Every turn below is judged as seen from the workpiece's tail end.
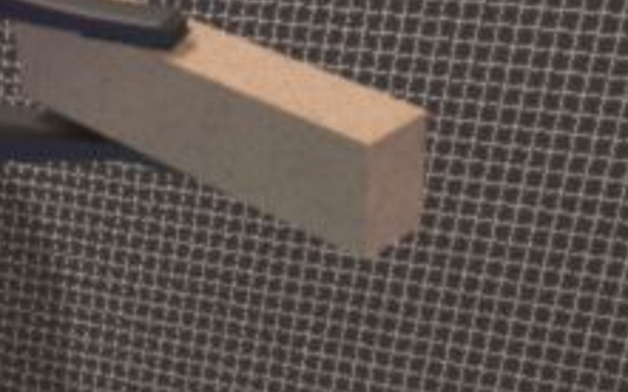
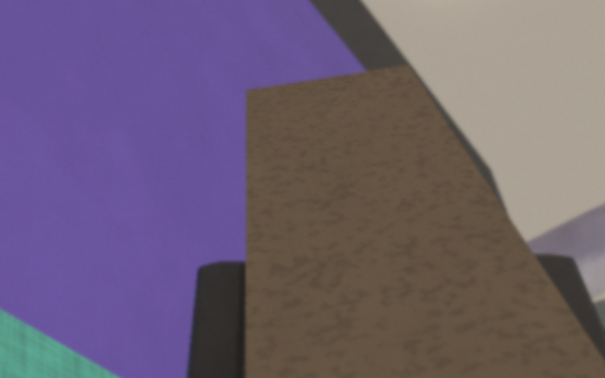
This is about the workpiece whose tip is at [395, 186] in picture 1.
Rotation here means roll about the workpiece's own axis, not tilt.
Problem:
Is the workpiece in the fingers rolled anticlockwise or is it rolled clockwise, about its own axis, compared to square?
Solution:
Anticlockwise
